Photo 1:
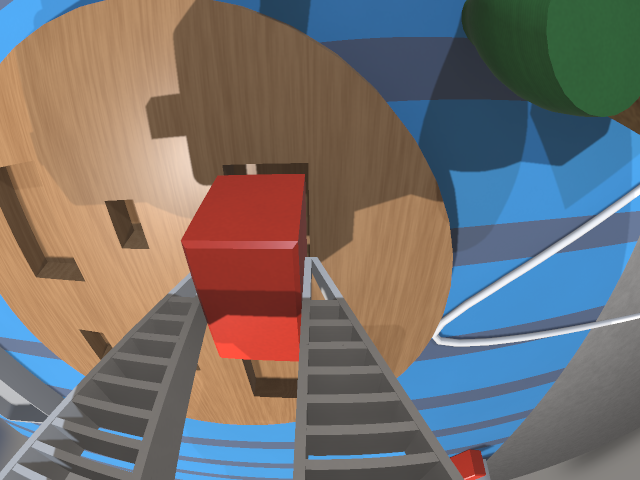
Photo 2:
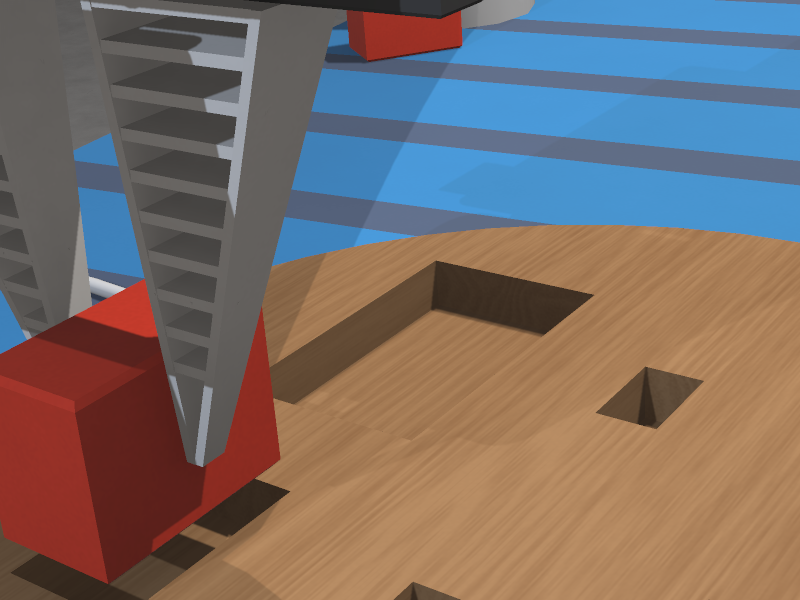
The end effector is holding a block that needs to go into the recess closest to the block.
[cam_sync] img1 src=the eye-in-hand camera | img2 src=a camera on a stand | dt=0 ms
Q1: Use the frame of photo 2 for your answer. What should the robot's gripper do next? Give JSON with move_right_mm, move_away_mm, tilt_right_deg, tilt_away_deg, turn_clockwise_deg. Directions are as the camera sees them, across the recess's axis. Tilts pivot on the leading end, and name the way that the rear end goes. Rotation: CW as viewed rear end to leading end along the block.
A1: {"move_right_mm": 0.3, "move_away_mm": 0.3, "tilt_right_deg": 0, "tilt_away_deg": 0, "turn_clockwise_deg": 0}
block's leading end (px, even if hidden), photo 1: [267, 233]
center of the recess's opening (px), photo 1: [269, 224]
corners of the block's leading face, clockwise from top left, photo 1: [222, 177], [301, 175], [304, 280], [241, 279]
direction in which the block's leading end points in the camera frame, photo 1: [0.01, -0.59, 0.80]
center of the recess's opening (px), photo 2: [155, 530]
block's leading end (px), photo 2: [148, 502]
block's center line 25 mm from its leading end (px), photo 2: [121, 345]
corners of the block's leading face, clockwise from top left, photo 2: [15, 541], [180, 433], [272, 465], [109, 583]
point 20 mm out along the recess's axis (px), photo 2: [133, 409]
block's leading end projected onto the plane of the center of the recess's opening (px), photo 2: [153, 532]
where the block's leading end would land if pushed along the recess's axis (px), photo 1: [269, 222]
